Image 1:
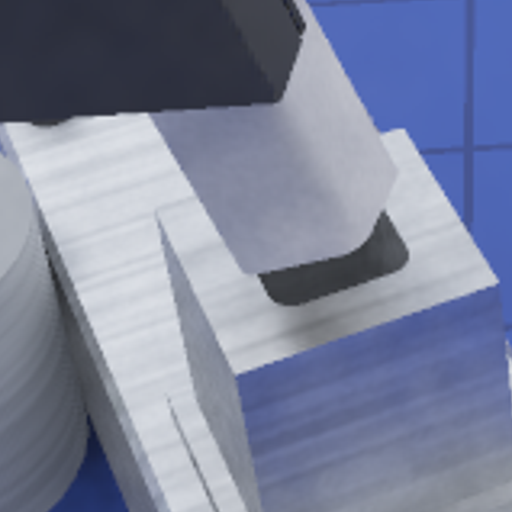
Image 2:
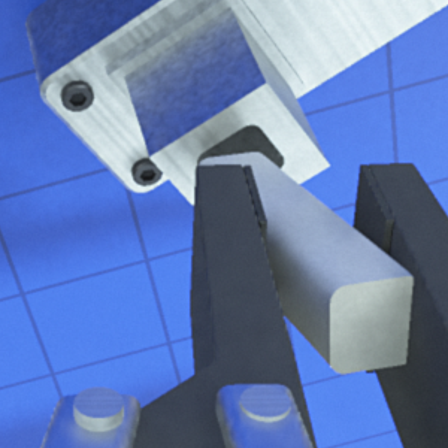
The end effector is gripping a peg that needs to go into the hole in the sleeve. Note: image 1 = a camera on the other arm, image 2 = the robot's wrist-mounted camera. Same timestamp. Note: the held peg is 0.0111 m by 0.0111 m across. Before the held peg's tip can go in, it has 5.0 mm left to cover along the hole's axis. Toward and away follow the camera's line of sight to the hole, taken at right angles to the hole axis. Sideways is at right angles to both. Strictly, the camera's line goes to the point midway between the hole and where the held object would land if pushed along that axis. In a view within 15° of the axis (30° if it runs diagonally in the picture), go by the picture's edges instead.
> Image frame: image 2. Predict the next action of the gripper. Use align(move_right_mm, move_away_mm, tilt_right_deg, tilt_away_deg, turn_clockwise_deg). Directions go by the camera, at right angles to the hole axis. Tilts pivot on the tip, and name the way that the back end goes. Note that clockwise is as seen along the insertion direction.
align(2.9, -0.1, -11, 18, -36)
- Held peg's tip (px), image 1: [320, 219]
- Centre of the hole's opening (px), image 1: [323, 244]
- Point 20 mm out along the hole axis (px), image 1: [289, 42]
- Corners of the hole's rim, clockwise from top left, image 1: [231, 224], [367, 179], [417, 265], [276, 313]
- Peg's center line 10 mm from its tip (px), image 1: [260, 115]
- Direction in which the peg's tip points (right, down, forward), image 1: [0.36, 0.81, 0.47]
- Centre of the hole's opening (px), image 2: [241, 161]
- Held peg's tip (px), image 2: [232, 189]
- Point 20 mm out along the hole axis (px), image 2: [276, 248]
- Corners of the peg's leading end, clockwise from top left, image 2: [196, 159], [266, 150], [267, 219], [198, 228]
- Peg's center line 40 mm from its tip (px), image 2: [342, 293]
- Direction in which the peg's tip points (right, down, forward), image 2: [-0.20, -0.30, 0.93]
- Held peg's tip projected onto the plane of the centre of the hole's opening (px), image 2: [224, 169]
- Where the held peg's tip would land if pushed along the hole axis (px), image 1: [328, 268]
